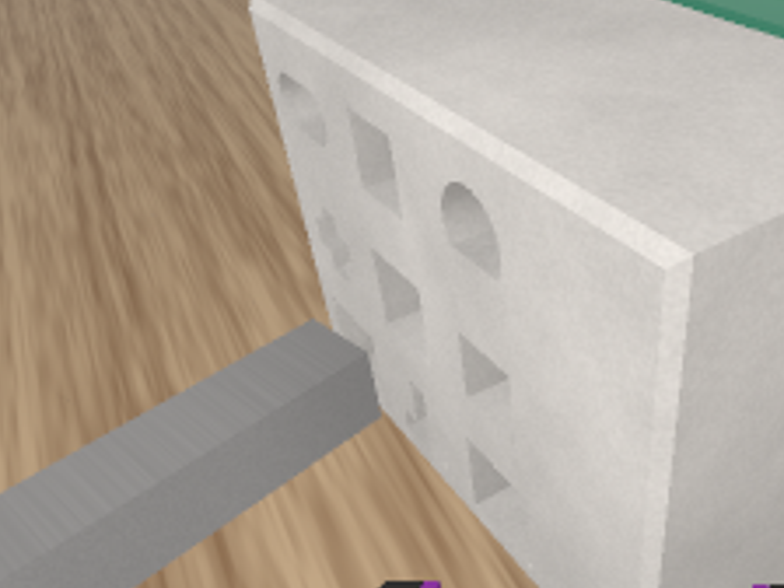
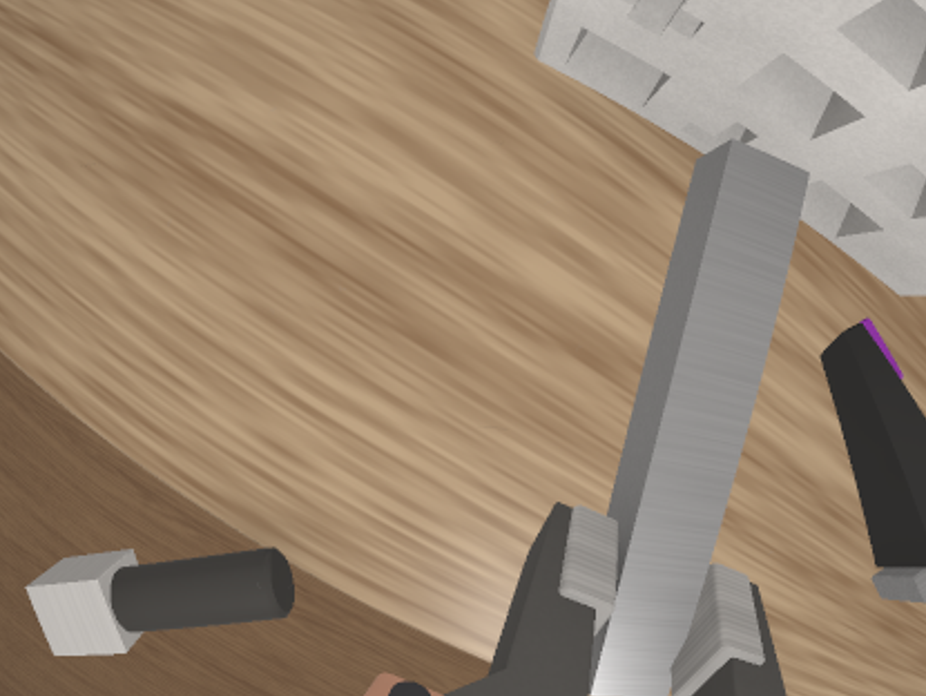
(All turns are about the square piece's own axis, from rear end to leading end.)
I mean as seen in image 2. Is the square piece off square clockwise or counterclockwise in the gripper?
clockwise
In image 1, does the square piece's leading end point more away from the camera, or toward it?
away
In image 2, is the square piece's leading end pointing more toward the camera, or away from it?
away
